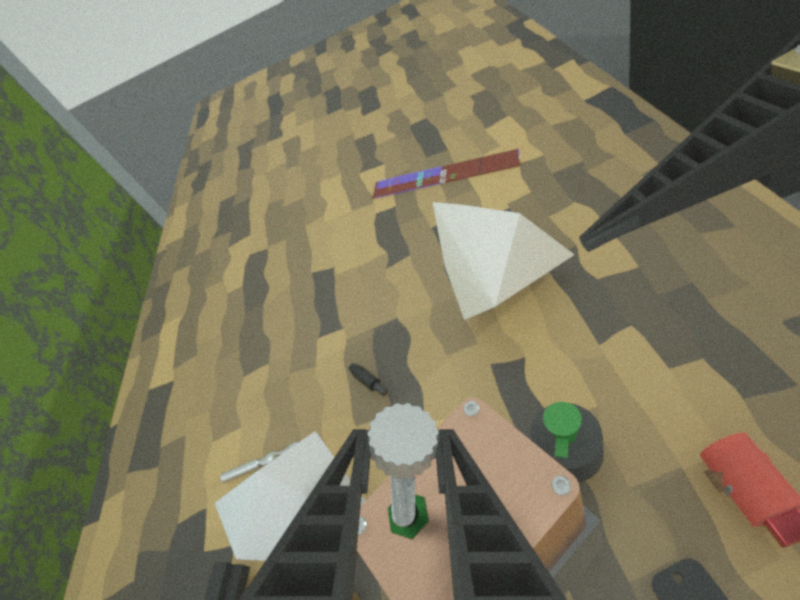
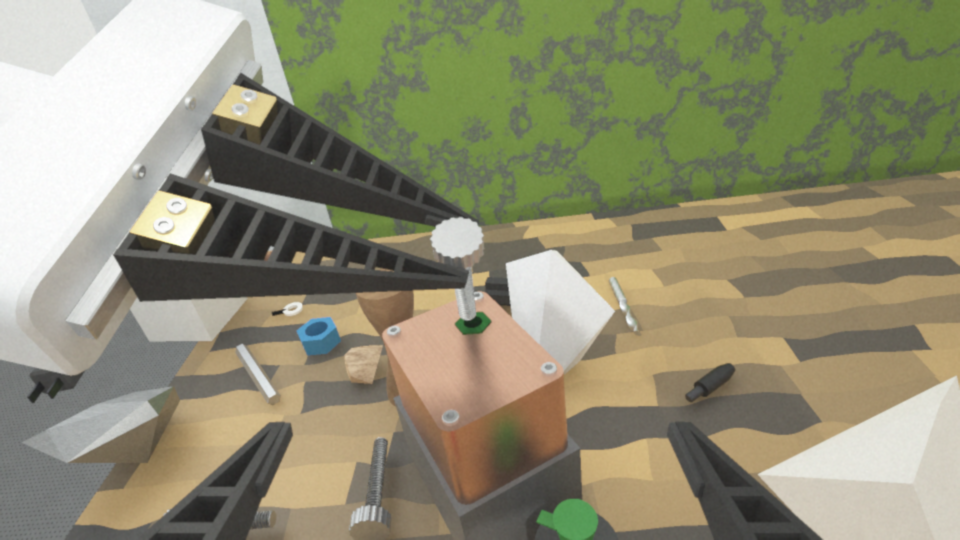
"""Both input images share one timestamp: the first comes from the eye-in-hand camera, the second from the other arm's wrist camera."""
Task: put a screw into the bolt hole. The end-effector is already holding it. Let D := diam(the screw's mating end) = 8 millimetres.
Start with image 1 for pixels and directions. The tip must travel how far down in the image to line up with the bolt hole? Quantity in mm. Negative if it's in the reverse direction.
-1.7
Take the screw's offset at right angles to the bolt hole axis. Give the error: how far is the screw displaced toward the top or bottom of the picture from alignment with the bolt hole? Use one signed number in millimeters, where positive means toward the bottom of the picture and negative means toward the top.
+1.7 mm
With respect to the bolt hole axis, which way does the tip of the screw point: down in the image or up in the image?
down
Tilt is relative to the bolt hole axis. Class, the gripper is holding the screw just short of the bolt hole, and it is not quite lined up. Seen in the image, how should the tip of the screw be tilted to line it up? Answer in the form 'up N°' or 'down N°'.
up 7.9°
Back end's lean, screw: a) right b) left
a
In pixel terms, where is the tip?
(403, 515)
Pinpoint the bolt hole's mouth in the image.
(407, 514)
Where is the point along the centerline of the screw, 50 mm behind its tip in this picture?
(403, 437)
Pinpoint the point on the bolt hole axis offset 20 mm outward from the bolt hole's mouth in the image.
(387, 497)
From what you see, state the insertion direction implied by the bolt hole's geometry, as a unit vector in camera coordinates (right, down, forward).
[0.34, 0.61, 0.72]
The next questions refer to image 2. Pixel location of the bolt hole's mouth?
(472, 321)
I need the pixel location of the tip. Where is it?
(467, 313)
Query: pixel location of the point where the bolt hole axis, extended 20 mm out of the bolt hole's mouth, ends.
(466, 285)
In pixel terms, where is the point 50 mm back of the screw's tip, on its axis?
(457, 241)
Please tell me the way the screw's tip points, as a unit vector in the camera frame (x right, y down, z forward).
[0.05, 0.59, 0.80]
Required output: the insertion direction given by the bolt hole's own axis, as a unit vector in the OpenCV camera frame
[0.13, 0.83, 0.54]
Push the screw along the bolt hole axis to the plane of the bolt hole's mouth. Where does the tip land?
(469, 322)
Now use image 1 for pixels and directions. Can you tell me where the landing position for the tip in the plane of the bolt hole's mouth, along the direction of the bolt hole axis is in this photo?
(407, 519)
